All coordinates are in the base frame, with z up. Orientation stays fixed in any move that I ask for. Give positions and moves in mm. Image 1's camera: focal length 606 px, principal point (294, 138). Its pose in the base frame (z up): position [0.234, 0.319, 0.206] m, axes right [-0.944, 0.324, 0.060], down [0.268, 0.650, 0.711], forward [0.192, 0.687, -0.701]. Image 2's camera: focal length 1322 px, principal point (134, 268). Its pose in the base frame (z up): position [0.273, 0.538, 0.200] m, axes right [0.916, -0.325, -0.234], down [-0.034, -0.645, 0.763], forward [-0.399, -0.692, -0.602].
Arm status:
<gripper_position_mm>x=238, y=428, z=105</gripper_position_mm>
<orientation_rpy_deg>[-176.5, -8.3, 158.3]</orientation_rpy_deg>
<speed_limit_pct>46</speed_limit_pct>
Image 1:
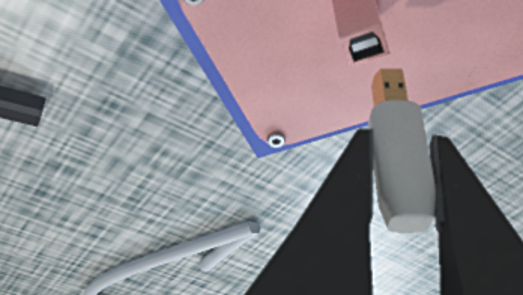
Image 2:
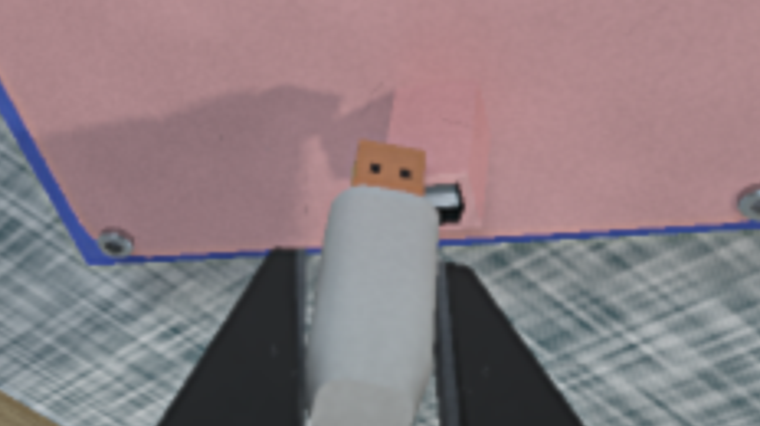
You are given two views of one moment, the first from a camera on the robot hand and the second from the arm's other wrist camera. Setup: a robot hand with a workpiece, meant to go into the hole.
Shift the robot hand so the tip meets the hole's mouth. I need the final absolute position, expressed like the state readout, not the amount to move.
x=241, y=418, z=102
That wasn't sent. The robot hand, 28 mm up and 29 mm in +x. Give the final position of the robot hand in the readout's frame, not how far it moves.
x=267, y=428, z=133
